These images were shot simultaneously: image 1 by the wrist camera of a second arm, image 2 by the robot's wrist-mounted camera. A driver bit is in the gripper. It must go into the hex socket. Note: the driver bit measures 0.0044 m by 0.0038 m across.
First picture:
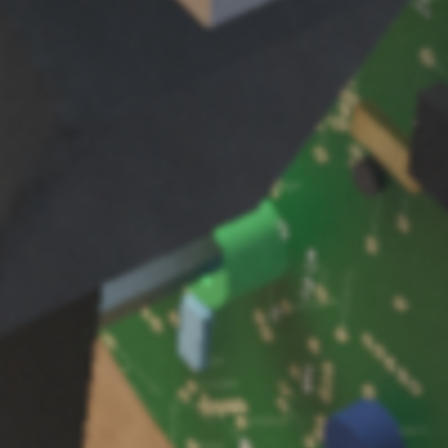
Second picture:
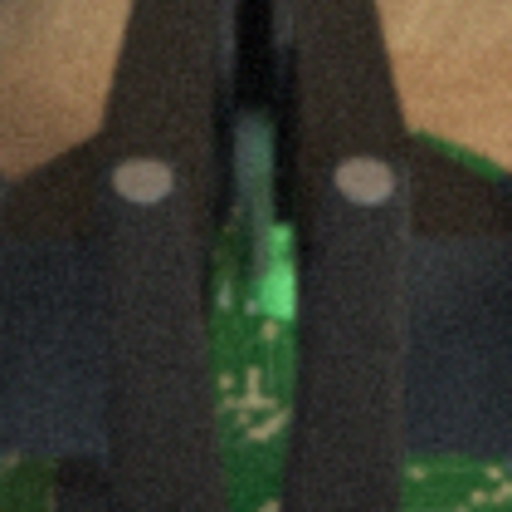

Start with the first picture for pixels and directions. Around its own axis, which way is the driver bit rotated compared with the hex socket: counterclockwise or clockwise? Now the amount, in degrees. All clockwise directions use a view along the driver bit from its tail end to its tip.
Hard to tell from this view: somewhere between 18.0° clockwise and 21.0° counterclockwise. A closer look or another angle would help.
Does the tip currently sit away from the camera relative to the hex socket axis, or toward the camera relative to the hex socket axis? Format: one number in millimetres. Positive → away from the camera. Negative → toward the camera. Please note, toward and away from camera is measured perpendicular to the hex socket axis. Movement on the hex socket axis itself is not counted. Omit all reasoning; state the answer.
-6.6
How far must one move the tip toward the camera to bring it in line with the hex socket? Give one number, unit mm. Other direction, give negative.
-6.6
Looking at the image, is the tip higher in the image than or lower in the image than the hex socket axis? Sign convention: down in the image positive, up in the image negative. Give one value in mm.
-0.2
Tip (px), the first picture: [211, 246]
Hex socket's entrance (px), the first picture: [194, 257]
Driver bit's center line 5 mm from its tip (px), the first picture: [162, 270]
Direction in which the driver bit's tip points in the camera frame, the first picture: [0.83, -0.39, 0.40]
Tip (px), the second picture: [253, 271]
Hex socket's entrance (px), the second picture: [284, 248]
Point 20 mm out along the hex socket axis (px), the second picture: [286, 111]
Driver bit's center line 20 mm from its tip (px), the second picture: [253, 130]
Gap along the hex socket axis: 1.4 mm
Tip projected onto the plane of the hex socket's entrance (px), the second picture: [253, 280]
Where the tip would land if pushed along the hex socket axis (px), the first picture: [226, 239]
